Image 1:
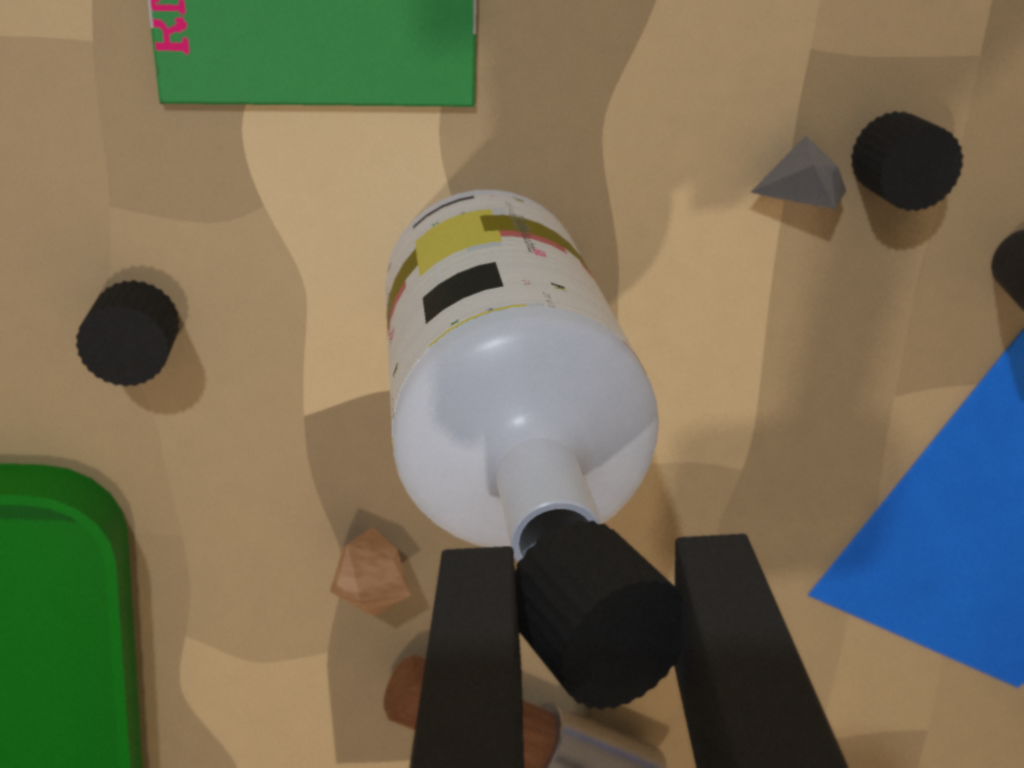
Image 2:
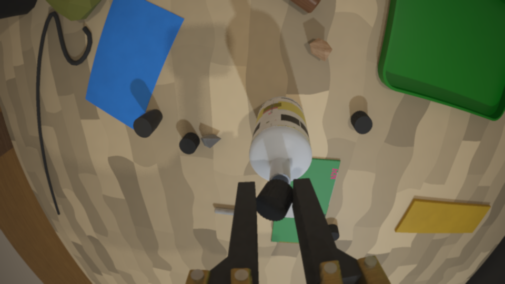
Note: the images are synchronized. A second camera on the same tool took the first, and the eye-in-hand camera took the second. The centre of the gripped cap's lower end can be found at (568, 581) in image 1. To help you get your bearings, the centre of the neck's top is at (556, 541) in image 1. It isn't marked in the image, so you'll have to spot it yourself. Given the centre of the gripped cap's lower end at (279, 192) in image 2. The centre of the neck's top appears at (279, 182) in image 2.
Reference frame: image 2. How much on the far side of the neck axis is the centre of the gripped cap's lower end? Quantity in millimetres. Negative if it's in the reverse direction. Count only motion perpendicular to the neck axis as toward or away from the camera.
0.0
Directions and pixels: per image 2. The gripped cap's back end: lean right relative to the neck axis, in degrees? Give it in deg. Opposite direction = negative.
-19
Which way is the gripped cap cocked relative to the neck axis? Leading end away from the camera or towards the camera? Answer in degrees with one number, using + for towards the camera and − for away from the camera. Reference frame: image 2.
1
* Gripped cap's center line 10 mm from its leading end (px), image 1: (608, 624)
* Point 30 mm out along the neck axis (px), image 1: (601, 696)
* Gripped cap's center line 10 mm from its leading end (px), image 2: (272, 203)
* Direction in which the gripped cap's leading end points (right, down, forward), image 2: [0.42, -0.45, 0.78]
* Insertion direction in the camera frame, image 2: [0.10, -0.47, 0.88]
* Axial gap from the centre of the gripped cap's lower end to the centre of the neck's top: 9.1 mm
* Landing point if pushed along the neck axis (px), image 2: (279, 182)
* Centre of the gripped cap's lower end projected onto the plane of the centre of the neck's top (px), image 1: (556, 540)
